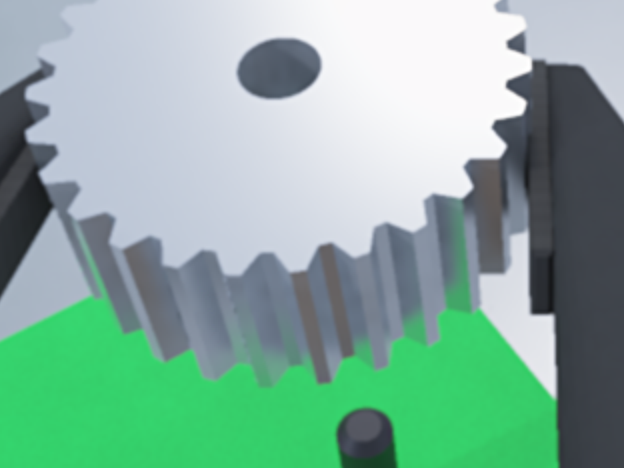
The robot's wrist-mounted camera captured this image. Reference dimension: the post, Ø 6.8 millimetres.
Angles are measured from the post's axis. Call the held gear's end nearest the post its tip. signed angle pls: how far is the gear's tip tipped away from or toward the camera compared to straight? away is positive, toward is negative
+1.6°
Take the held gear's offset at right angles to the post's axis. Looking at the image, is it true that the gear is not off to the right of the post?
Yes
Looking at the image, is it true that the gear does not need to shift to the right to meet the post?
No
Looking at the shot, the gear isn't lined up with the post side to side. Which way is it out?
Left
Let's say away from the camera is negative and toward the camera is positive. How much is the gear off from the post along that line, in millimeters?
-2.4 mm
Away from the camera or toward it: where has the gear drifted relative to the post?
Away from it
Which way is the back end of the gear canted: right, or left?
It's canted left.
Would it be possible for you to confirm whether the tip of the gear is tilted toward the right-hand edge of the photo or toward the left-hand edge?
It is tilted toward the right-hand edge.
